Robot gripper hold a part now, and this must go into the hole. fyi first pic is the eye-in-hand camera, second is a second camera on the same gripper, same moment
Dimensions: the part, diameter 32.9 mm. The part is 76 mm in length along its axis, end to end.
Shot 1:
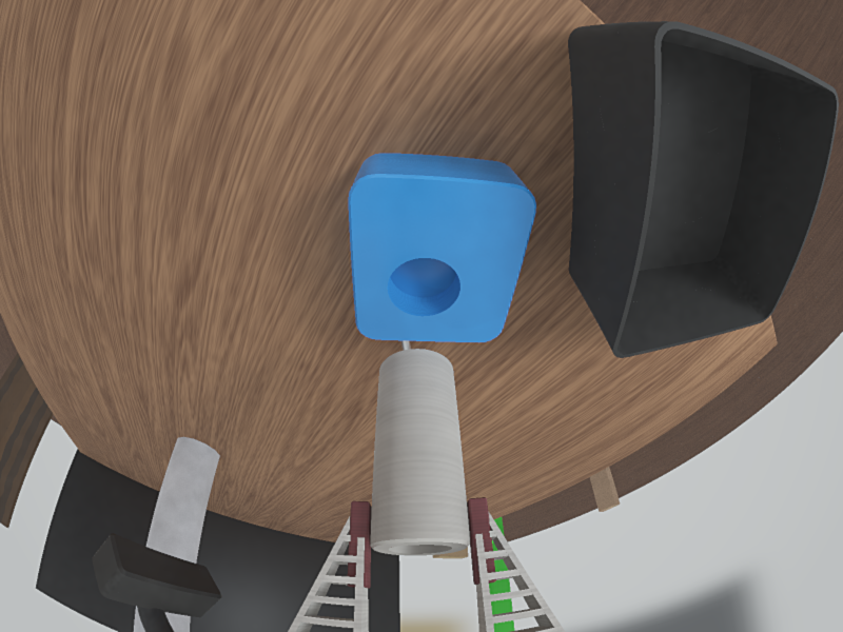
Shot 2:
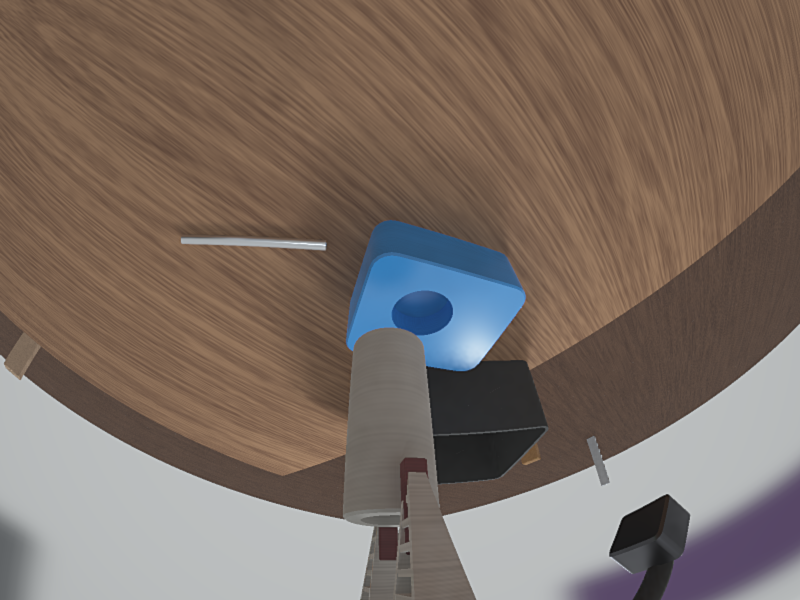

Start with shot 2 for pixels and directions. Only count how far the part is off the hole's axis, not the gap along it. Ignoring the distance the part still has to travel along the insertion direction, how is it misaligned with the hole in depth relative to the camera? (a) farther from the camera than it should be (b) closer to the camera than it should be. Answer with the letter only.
b
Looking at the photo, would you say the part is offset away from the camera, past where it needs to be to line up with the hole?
No
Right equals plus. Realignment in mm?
18.4 mm
